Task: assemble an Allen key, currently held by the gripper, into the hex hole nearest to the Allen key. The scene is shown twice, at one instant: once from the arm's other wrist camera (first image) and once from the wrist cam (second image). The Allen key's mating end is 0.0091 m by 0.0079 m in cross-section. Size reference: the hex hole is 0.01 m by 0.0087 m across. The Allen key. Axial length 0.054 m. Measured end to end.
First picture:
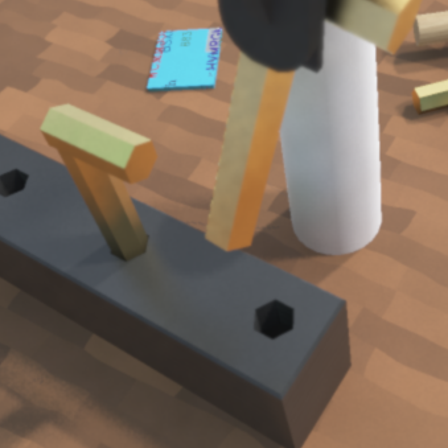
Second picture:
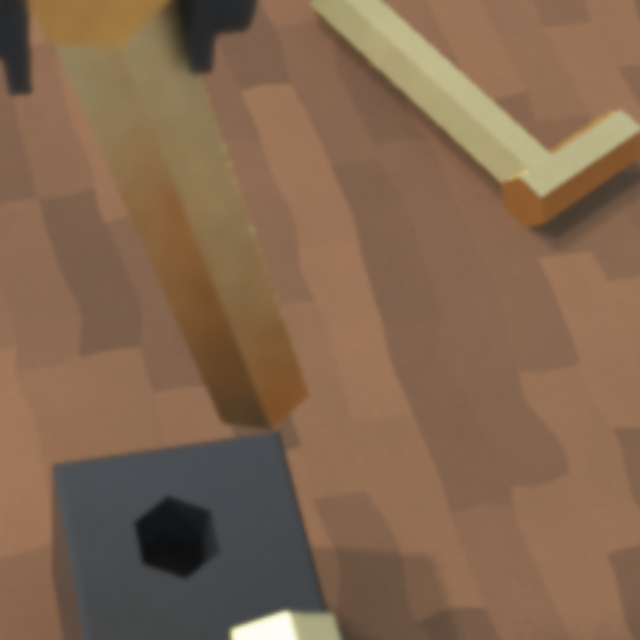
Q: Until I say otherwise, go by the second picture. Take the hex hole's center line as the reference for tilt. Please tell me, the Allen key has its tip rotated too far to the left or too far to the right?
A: Too far to the right.
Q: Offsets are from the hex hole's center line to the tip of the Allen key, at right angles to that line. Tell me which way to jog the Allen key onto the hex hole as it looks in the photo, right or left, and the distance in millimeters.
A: Left, 5 millimeters
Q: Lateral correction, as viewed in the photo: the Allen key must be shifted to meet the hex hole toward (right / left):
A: Left
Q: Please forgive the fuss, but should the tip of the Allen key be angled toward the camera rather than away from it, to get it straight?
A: No
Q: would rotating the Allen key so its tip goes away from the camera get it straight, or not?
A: yes
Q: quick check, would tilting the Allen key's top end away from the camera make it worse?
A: yes
